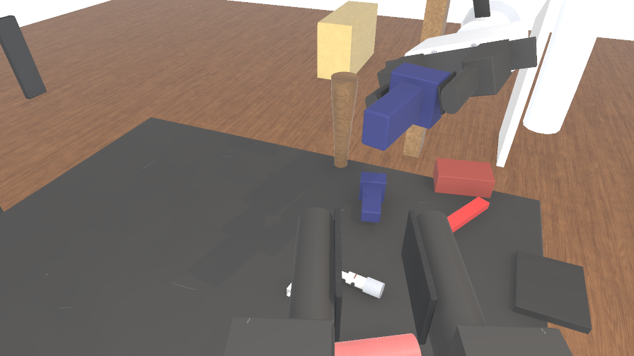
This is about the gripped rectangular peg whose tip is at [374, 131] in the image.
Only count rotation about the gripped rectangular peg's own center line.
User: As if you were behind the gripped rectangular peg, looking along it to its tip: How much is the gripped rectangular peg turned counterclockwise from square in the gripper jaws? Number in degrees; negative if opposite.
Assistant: 20

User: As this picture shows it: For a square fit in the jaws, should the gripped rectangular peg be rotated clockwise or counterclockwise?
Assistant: Counterclockwise
